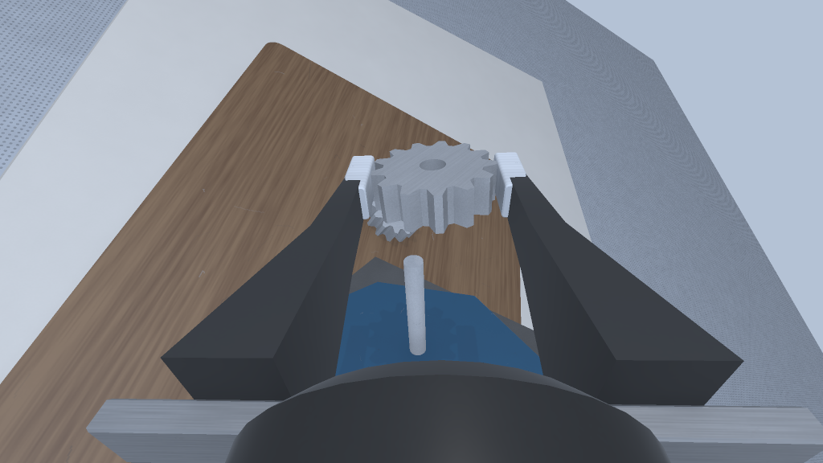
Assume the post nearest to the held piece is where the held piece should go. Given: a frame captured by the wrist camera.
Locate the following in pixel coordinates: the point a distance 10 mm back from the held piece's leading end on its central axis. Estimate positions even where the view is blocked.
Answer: [433, 178]

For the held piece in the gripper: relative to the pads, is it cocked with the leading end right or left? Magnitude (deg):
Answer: 2° right

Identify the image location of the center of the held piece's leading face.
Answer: [434, 199]

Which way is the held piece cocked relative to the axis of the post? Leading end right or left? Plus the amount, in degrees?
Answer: 2° right

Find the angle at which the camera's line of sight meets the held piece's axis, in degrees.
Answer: 60

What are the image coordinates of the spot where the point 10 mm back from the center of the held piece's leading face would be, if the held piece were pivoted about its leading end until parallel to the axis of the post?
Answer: [434, 178]

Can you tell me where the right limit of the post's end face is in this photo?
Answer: [423, 261]

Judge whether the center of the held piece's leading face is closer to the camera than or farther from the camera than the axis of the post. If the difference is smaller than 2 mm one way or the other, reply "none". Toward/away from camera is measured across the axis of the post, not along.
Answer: Closer

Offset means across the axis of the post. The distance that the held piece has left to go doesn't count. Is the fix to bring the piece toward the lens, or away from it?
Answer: Away from the lens, 3 mm.

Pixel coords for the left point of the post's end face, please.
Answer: [403, 261]

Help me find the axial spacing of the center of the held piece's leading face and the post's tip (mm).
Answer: 36

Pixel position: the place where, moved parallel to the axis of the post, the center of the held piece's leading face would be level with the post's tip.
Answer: [435, 264]

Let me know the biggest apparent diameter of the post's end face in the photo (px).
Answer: 20

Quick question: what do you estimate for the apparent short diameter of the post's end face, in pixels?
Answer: 13

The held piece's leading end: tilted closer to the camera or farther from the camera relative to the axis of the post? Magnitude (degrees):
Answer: 0°

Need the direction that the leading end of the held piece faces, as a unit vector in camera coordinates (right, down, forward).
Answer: [0.08, 0.82, 0.57]

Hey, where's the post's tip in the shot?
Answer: [413, 261]

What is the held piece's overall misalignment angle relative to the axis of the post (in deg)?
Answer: 2
